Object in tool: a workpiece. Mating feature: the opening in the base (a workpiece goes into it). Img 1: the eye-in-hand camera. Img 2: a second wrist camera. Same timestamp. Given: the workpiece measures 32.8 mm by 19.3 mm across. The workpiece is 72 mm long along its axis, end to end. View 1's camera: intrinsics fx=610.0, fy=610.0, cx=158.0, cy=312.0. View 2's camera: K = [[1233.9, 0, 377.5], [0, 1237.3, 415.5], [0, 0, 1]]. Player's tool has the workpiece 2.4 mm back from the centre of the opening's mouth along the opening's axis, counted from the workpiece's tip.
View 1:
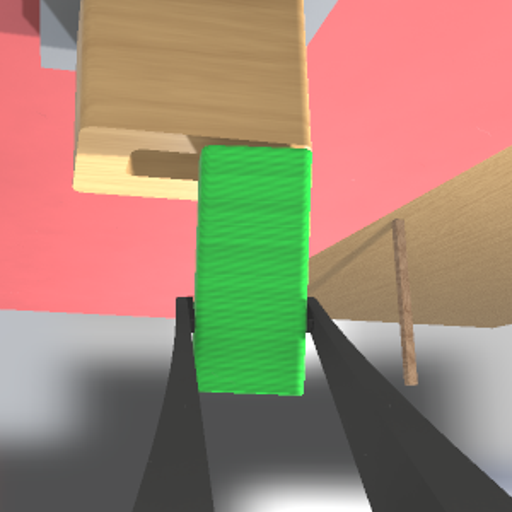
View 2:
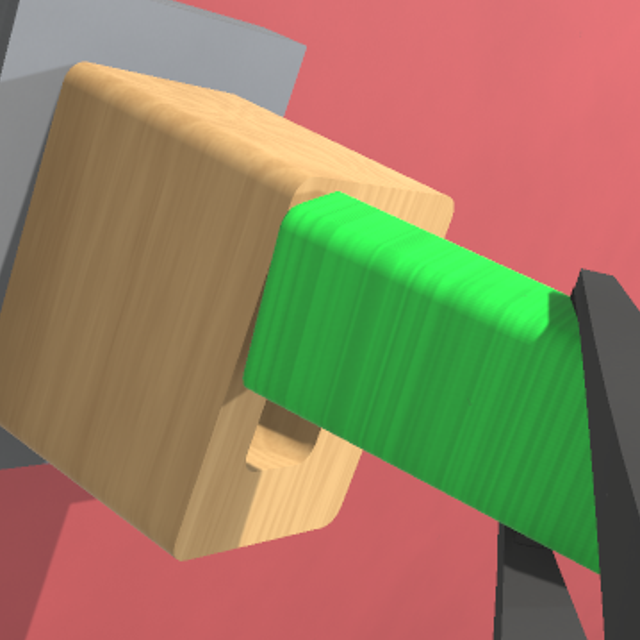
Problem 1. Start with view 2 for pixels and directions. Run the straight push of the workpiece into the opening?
No. Swing the workpiece's back end 3 deg toward the bottom of the picture and 11 deg nearer to the camera, pivoting on its tip. Roll it 10 deg clockwise, as seen from its back end. Move the workpiece 13.2 mm toward the bottom of the picture and 22.7 mm further from the camera. Then push it straight in.
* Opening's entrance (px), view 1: (178, 166)
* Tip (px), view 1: (253, 155)
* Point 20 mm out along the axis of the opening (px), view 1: (178, 224)
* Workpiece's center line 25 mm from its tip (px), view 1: (250, 236)
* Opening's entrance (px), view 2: (304, 387)
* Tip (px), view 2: (291, 289)
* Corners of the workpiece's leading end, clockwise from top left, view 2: (283, 209), (343, 189), (297, 358), (239, 389)
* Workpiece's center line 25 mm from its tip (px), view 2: (422, 354)
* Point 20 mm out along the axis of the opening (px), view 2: (388, 438)
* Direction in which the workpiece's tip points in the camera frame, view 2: [-0.85, -0.44, 0.31]
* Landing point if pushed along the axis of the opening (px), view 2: (280, 283)
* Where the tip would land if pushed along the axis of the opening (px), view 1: (253, 148)
